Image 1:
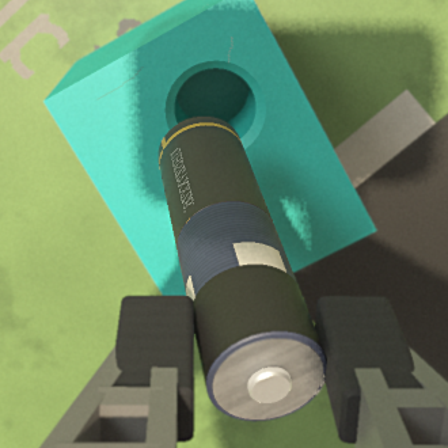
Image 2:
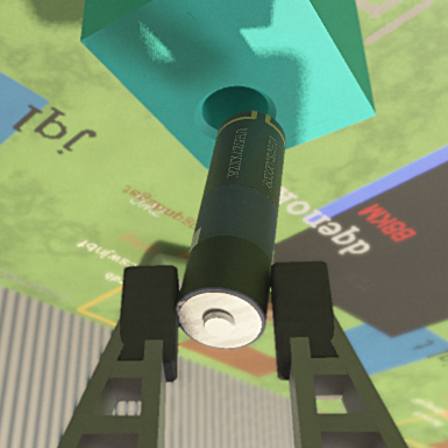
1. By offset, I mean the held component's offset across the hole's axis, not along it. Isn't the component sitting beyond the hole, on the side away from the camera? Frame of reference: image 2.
No
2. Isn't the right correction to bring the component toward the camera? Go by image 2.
No
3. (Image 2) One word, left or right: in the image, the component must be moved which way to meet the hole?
left
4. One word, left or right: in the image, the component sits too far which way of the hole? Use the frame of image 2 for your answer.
right
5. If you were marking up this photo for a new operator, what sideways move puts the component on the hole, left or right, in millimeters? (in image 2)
Left, 3.1 mm
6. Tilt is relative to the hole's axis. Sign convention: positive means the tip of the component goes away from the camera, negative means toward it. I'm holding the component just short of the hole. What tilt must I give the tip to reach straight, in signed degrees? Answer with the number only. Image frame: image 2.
-16
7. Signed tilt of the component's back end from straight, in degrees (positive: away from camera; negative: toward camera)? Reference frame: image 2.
-16°
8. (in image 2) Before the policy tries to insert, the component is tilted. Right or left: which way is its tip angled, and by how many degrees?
Right, 8 degrees
